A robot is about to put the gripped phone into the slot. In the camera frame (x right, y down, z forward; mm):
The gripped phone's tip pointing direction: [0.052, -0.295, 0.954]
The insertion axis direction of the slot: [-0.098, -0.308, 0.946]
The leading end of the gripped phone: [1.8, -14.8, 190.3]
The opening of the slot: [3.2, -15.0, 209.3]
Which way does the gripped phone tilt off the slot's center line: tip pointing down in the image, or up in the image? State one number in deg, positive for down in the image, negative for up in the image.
0.9
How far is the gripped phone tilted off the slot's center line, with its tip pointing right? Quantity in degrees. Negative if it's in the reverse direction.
8.6
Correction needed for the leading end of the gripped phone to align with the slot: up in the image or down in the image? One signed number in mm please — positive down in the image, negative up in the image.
5.6
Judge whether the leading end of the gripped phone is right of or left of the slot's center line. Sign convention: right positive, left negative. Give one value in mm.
-3.2
